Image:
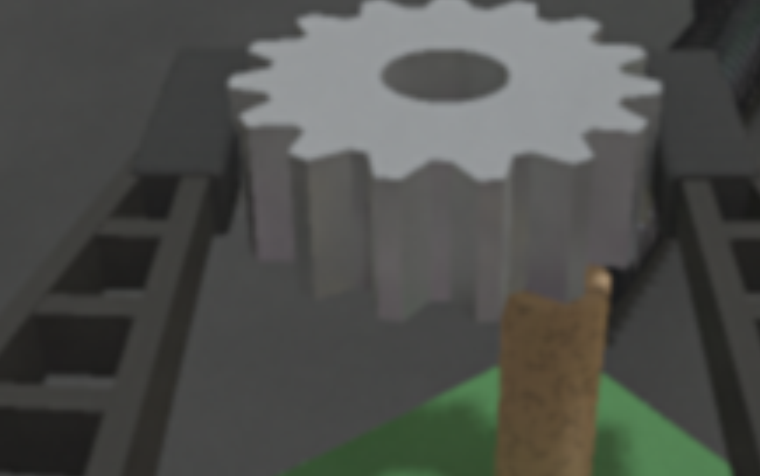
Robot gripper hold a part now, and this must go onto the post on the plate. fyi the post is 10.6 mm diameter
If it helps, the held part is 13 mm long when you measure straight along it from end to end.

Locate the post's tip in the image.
[556, 279]

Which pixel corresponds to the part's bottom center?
[444, 204]

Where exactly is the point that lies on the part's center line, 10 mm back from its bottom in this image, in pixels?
[445, 105]

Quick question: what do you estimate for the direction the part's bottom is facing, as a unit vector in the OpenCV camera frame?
[-0.01, 0.89, 0.46]

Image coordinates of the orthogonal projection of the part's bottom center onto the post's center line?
[562, 179]

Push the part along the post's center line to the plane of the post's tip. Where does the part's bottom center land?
[444, 305]

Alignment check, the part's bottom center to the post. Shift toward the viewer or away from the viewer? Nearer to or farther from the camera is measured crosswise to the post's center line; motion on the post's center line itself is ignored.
Away

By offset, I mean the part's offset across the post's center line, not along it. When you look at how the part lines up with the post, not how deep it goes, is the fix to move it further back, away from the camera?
Yes

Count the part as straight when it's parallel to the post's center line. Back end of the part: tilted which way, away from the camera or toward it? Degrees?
Away from the camera, 2°
